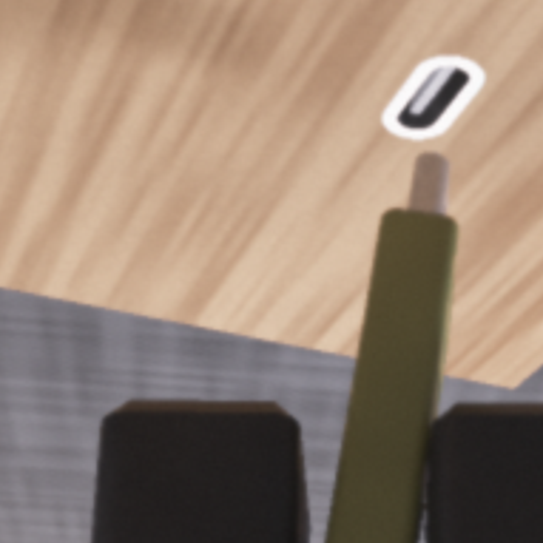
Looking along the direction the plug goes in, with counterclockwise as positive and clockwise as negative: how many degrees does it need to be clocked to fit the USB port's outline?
-22°
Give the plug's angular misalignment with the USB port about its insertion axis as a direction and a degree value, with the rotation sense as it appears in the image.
anticlockwise 22 deg
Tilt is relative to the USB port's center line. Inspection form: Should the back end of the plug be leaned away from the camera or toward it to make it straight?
The back end should be leaned 3° away from the camera.
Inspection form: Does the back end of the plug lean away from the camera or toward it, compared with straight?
The back end leans 3° toward the camera.
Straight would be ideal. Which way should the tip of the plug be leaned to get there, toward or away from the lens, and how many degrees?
Toward the lens, 3°
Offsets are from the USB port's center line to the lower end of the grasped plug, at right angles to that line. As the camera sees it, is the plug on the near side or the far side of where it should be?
the near side
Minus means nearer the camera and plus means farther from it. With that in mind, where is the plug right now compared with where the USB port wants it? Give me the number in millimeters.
-1 mm
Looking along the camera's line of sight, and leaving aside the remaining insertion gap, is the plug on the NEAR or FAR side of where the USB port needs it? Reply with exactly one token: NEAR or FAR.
NEAR
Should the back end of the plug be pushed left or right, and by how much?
Right, 7°
